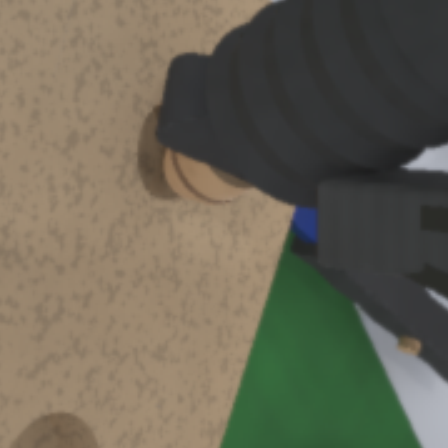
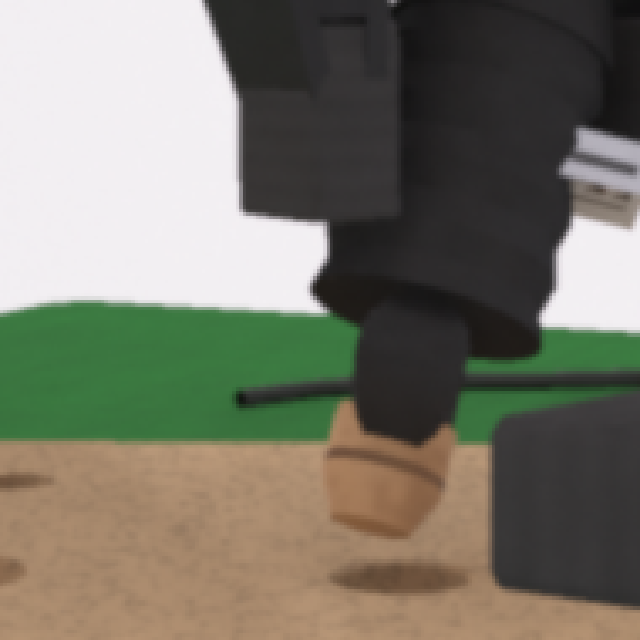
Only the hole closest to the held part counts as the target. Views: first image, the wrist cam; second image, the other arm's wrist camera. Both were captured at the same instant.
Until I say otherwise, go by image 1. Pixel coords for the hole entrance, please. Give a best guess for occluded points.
(172, 150)
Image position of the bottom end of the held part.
(189, 171)
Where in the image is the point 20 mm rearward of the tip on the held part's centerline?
(289, 111)
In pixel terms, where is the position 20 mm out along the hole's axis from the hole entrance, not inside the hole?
(305, 159)
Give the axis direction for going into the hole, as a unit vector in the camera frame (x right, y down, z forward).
[-0.81, 0.00, 0.58]
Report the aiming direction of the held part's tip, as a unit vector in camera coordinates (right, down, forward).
[-0.60, 0.40, 0.69]
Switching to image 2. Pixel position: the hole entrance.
(401, 576)
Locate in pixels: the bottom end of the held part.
(369, 526)
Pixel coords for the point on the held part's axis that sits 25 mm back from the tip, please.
(438, 266)
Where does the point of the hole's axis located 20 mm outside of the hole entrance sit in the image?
(402, 353)
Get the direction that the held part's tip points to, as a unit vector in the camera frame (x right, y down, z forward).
[-0.25, 0.90, -0.35]
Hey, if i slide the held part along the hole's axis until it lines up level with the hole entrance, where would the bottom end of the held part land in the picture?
(369, 575)
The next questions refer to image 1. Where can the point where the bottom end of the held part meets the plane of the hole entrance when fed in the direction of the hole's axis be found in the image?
(162, 169)
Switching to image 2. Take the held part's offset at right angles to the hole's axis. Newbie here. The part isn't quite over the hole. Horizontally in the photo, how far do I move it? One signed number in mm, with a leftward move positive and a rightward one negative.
-3 mm
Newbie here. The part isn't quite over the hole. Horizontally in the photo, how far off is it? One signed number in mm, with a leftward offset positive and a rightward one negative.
+3 mm
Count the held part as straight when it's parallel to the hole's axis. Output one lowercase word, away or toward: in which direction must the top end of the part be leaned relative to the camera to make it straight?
toward
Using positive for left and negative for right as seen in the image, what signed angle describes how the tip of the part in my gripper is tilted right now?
15°
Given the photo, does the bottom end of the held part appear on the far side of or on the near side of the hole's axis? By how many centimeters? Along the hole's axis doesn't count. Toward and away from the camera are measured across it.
0.1 cm to the far side
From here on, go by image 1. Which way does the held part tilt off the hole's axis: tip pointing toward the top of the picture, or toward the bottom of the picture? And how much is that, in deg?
22 deg down
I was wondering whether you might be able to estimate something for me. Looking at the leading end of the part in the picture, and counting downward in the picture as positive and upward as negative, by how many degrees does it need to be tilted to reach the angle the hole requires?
-22°
